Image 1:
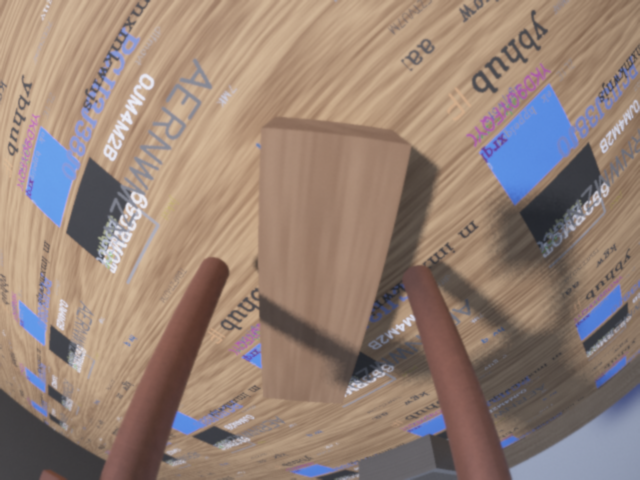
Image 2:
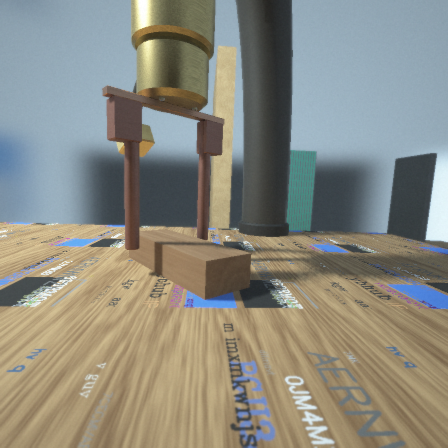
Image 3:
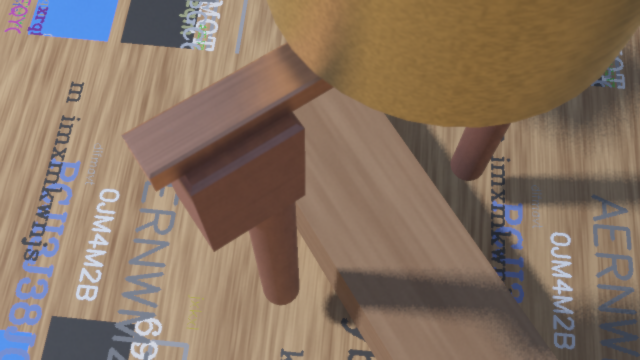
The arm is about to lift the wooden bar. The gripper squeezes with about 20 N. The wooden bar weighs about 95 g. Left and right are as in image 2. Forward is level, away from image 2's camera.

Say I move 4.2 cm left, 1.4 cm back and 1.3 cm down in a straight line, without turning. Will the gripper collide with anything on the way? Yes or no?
Yes
